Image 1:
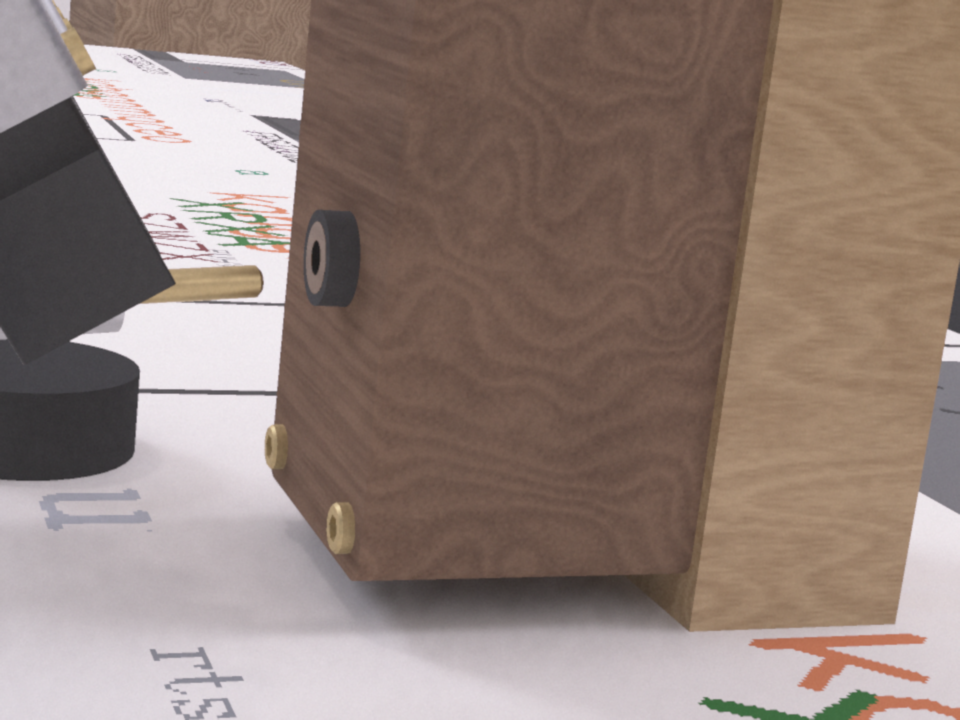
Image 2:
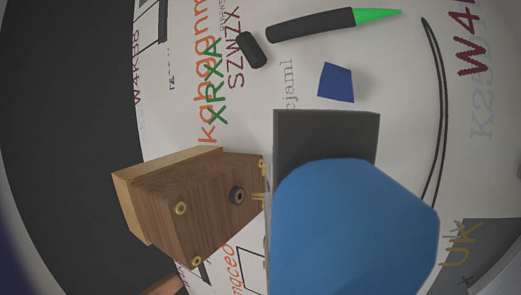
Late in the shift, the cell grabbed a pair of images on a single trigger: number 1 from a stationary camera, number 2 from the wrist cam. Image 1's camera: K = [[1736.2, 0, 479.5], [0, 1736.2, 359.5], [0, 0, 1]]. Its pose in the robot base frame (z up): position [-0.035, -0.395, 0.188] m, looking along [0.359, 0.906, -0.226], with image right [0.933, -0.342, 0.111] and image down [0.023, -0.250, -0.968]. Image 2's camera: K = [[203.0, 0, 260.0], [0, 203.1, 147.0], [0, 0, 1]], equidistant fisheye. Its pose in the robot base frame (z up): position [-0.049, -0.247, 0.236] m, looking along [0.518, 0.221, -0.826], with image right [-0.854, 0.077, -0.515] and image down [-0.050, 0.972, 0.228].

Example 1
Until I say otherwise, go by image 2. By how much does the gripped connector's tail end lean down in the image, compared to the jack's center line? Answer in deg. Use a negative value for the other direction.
-8
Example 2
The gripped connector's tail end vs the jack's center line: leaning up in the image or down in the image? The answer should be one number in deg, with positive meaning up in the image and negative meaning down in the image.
8
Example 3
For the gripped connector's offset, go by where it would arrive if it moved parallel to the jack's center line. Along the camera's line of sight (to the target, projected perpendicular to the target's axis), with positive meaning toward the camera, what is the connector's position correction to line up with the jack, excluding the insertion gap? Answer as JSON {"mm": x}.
{"mm": 2.5}
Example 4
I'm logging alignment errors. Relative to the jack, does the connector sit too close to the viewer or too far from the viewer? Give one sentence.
It sits too far from the viewer.
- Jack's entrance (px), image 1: (316, 257)
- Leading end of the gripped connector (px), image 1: (259, 281)
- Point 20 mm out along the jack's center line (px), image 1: (152, 250)
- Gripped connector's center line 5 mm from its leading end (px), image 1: (220, 283)
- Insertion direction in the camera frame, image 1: [0.93, 0.02, 0.36]
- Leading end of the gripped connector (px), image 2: (251, 195)
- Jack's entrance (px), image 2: (239, 196)
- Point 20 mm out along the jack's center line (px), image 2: (268, 202)
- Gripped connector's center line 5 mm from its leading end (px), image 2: (259, 196)
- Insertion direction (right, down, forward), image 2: [-0.85, -0.05, 0.52]
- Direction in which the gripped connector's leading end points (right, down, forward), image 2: [-0.87, 0.09, 0.49]
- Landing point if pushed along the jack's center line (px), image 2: (242, 193)
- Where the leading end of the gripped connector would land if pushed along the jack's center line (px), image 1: (314, 283)
